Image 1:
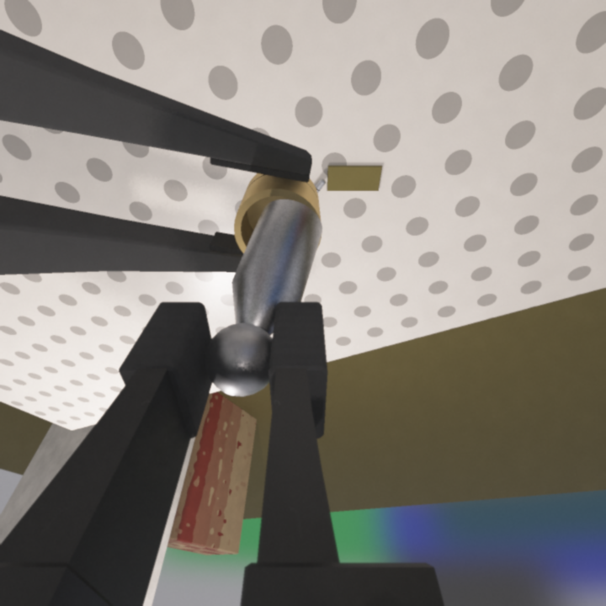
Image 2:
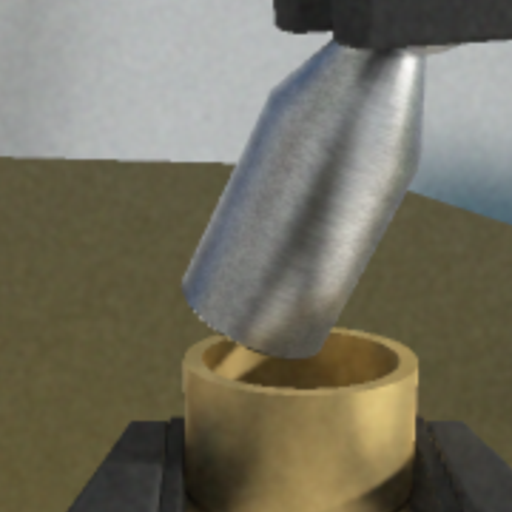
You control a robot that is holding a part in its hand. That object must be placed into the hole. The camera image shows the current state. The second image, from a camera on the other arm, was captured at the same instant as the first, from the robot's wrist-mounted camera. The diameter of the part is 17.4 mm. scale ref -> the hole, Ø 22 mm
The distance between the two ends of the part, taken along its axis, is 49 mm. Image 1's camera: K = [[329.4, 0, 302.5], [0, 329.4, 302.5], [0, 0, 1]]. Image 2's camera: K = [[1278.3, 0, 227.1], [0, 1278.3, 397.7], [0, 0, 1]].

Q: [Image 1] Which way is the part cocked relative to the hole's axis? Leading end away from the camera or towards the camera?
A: towards
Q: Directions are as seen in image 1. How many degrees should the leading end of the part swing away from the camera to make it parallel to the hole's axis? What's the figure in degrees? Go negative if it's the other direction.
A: 23.7
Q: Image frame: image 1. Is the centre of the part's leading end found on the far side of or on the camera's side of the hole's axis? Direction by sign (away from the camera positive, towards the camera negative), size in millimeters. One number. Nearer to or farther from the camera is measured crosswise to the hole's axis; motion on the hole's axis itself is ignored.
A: -5.3
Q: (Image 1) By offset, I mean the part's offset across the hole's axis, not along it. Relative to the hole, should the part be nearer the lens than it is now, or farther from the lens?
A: Farther
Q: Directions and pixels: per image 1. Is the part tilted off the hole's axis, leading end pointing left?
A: no
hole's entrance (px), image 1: (278, 232)
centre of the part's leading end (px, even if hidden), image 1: (292, 222)
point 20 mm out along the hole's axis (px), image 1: (273, 268)
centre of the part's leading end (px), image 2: (250, 316)
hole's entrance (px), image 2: (300, 357)
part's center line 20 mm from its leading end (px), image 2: (329, 161)
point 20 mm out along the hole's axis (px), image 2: (304, 177)
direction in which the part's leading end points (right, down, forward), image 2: [-0.40, 0.79, 0.46]
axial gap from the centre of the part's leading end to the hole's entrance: 3.8 mm
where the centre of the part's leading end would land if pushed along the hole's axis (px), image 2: (250, 348)
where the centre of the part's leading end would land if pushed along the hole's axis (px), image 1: (292, 217)
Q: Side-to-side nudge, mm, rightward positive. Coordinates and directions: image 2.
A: 5.6 mm
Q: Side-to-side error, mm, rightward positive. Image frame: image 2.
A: -5.6 mm
